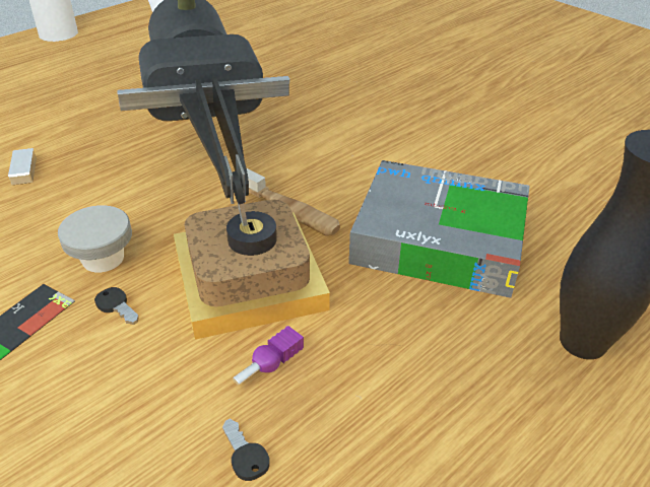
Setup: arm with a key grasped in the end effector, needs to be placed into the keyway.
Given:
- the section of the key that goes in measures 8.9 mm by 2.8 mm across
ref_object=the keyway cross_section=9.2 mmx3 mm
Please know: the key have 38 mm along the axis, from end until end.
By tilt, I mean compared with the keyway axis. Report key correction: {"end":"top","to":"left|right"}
{"end":"top","to":"right"}
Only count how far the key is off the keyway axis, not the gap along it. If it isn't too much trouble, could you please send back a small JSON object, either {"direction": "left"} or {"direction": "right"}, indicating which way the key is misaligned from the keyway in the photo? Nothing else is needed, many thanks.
{"direction": "left"}
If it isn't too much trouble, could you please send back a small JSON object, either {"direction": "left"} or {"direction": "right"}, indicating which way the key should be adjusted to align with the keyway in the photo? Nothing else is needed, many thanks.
{"direction": "right"}
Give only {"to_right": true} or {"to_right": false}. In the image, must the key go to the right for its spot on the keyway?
{"to_right": true}
